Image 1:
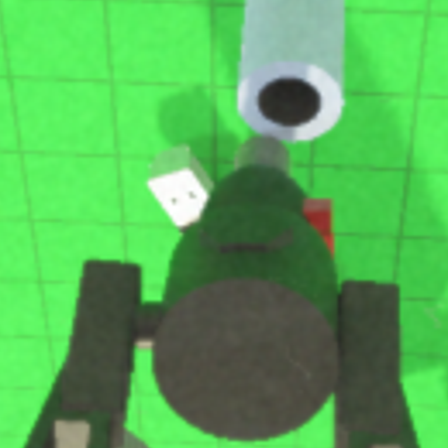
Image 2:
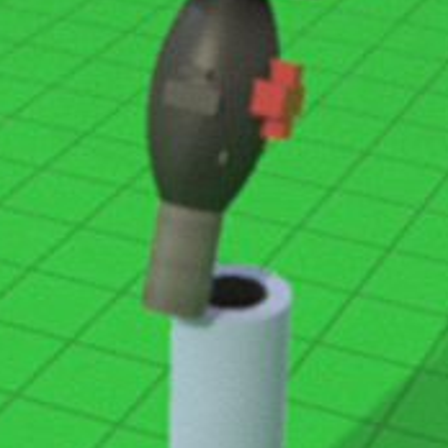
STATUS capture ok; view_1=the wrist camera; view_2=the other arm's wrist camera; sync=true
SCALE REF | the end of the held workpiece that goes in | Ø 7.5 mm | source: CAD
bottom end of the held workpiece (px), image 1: [262, 159]
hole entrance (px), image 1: [289, 102]
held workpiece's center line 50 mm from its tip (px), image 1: [247, 333]
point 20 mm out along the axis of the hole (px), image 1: [283, 210]
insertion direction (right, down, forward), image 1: [0.04, -0.76, 0.65]
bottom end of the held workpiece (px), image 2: [172, 310]
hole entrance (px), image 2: [231, 292]
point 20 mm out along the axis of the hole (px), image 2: [237, 136]
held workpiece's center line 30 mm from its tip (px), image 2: [222, 47]
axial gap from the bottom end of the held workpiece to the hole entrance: 1 mm
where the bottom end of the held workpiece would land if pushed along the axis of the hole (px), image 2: [172, 321]
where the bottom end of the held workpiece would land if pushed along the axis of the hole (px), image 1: [263, 152]

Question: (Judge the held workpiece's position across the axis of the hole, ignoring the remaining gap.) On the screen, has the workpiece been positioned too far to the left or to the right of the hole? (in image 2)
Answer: It has been positioned too far to the left.

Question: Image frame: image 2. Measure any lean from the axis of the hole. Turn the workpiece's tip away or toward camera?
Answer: away

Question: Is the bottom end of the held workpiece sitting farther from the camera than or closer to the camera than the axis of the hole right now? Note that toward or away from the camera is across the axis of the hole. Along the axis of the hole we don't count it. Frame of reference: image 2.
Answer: closer

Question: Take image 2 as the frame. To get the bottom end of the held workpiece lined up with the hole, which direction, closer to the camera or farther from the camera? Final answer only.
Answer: farther

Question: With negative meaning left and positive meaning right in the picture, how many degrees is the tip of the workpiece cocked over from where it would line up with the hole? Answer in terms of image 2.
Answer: -9°

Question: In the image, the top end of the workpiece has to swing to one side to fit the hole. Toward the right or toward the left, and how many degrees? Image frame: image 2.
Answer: Toward the left, 9°

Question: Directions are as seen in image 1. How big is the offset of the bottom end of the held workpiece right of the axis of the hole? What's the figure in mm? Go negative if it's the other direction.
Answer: -3

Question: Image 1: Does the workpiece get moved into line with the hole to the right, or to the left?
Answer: right

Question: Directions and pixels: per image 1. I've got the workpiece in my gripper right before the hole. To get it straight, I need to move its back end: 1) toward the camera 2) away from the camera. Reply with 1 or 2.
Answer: 2
